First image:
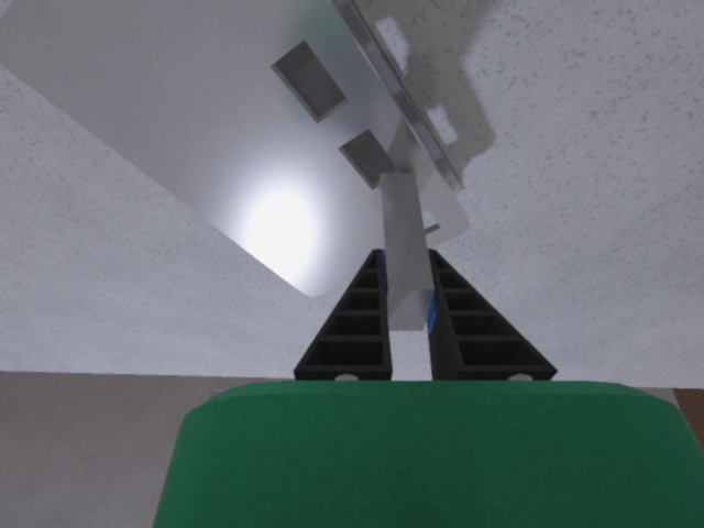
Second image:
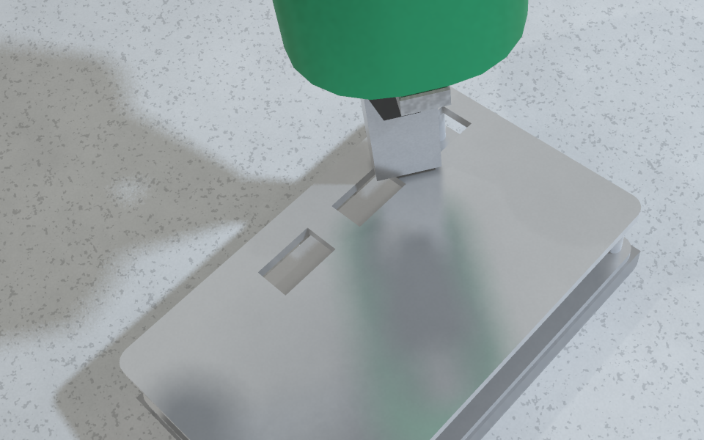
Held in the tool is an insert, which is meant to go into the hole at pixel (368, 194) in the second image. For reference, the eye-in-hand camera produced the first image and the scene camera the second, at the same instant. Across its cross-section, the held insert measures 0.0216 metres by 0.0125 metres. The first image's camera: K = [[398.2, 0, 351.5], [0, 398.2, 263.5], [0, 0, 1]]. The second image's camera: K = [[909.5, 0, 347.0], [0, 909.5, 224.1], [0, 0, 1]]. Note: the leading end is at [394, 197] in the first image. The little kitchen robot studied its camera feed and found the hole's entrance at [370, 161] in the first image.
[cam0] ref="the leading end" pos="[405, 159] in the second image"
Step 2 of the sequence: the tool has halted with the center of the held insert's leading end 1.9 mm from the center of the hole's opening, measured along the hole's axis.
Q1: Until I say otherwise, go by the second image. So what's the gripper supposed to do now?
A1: Turn the insert 34.7° counterclockwise, as seen from its rear end. Shift the insert 13.3 mm left and 10.9 mm to the near side. Then slide it straight in.
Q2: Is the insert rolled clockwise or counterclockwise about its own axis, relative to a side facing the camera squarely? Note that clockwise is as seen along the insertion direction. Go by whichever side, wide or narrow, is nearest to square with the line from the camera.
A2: Counterclockwise
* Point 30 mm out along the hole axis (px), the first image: [373, 220]
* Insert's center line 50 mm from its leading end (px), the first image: [406, 308]
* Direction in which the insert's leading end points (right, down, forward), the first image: [0.00, -0.76, 0.65]
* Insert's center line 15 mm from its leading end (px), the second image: [401, 129]
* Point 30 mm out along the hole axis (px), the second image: [358, 135]
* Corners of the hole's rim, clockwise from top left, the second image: [331, 206], [377, 164], [406, 183], [359, 226]
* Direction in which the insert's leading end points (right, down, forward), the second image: [0.12, 0.56, 0.82]
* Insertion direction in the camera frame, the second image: [0.12, 0.56, 0.82]
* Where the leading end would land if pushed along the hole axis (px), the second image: [405, 162]
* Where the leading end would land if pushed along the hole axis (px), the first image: [394, 193]
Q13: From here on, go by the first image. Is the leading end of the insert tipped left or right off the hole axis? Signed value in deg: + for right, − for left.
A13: -0.1
